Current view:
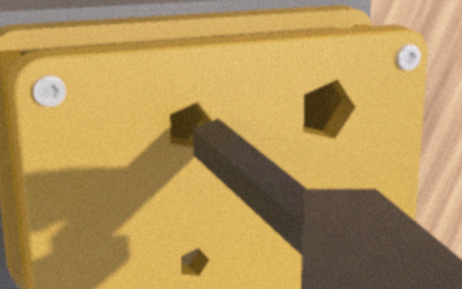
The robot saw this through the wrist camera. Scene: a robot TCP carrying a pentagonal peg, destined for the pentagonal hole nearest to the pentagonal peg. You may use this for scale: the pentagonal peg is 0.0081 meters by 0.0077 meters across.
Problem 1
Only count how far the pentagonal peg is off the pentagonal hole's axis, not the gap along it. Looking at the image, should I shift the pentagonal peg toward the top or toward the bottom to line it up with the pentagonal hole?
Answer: Shift it toward the top of the image.
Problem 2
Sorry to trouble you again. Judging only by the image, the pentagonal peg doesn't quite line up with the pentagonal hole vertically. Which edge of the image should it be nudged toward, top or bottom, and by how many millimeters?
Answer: Top, 0.7 mm
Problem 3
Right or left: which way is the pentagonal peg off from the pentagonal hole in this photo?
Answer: It's off to the right.
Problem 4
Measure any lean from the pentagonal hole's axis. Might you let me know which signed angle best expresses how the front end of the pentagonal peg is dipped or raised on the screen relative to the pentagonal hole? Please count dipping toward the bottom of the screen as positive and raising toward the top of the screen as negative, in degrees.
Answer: -2°
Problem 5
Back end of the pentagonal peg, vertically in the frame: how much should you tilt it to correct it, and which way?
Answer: 2°, up
